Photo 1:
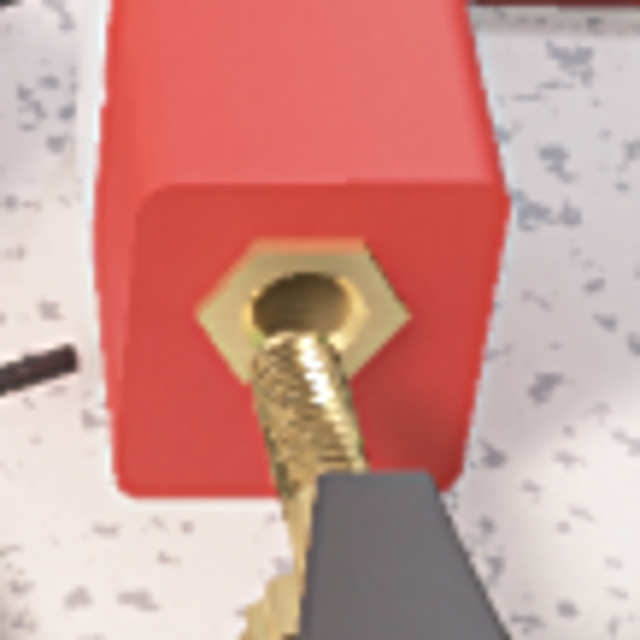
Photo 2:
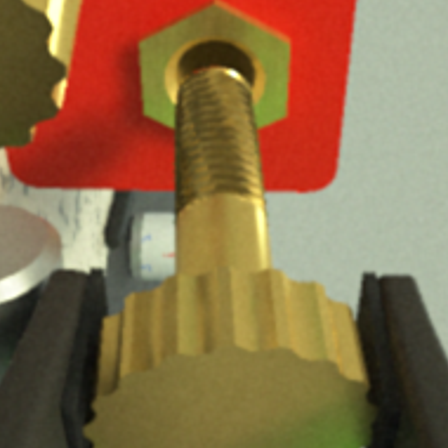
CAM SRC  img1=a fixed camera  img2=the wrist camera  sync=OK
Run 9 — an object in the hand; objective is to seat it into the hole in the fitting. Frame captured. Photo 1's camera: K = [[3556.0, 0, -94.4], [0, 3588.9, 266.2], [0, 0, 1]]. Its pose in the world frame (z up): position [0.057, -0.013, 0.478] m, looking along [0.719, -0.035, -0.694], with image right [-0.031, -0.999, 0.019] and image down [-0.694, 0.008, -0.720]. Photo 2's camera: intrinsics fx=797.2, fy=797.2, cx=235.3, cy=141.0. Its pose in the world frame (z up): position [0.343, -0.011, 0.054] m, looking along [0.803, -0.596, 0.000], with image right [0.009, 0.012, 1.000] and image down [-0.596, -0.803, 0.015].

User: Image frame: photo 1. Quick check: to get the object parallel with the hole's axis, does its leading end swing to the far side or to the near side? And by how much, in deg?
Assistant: Near side, 3 degrees

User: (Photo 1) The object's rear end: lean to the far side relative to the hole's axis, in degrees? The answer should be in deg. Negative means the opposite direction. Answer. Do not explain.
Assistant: -3

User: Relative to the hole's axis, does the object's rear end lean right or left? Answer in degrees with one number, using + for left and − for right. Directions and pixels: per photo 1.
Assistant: -3

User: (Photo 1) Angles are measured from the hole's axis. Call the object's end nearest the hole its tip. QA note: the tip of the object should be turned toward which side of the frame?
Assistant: Right
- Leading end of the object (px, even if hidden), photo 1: (294, 363)
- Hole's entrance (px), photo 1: (303, 317)
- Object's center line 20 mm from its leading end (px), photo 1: (314, 444)
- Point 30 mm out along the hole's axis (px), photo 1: (323, 446)
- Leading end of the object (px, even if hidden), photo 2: (213, 97)
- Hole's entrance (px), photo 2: (215, 80)
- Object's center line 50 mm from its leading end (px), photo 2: (225, 291)
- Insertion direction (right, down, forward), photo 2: [0.01, -0.60, 0.80]
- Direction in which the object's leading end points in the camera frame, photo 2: [-0.05, -0.63, 0.77]
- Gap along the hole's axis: 11 mm
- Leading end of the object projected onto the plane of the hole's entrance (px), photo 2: (215, 69)
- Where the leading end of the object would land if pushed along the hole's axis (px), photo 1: (287, 317)
